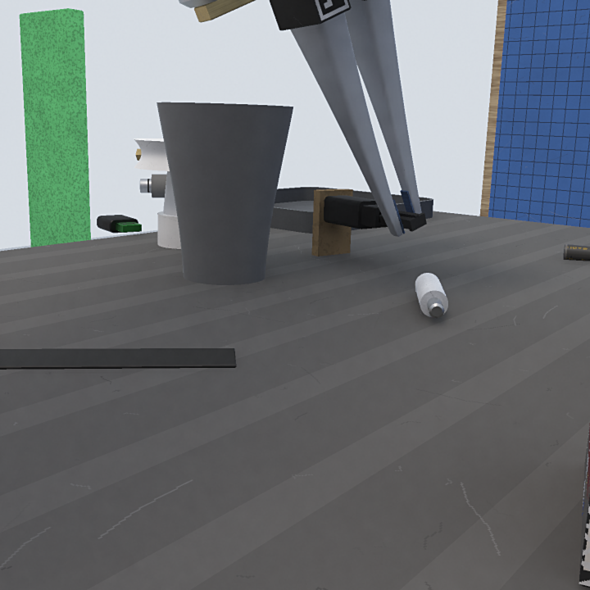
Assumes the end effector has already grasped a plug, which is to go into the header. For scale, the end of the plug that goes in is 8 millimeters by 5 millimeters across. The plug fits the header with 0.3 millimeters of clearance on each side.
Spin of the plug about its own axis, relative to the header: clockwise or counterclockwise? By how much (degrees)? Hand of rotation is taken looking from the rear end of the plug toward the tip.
counterclockwise, 19°

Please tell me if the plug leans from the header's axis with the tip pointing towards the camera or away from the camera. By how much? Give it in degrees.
away, 3°

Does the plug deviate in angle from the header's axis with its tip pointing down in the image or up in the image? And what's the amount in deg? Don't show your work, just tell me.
0°

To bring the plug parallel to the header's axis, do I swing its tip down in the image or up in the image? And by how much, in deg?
0°

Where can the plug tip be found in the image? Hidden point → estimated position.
(385, 217)

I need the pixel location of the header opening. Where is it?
(385, 217)

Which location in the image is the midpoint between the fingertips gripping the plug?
(407, 228)

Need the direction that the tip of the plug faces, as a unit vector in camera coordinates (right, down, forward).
[-0.56, -0.18, 0.81]

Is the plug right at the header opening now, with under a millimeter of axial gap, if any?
yes

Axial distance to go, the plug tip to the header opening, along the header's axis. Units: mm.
0.4 mm

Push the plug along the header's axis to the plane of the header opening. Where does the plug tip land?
(385, 217)

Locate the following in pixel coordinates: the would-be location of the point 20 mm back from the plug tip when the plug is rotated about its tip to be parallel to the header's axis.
(415, 222)
